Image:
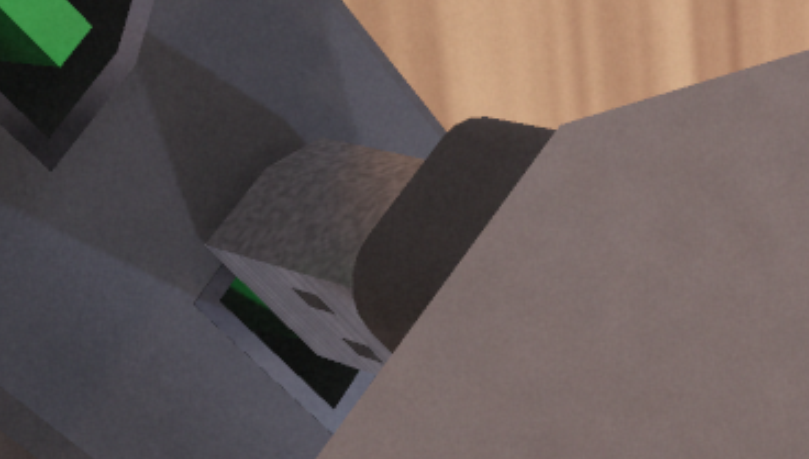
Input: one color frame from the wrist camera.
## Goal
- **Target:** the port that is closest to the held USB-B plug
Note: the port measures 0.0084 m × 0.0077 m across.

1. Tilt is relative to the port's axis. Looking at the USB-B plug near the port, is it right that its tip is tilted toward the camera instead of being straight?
No
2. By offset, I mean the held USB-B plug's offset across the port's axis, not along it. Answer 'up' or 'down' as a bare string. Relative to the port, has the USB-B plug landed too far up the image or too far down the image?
up
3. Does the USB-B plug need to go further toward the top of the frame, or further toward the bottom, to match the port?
Further toward the bottom
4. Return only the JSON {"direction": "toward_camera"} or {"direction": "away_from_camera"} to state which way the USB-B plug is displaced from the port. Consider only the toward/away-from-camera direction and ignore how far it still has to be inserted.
{"direction": "toward_camera"}
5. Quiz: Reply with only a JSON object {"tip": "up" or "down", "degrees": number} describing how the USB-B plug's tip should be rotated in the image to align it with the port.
{"tip": "down", "degrees": 4}
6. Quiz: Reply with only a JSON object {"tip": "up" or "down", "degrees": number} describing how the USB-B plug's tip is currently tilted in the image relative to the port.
{"tip": "up", "degrees": 4}
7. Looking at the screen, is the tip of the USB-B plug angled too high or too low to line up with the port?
Too high
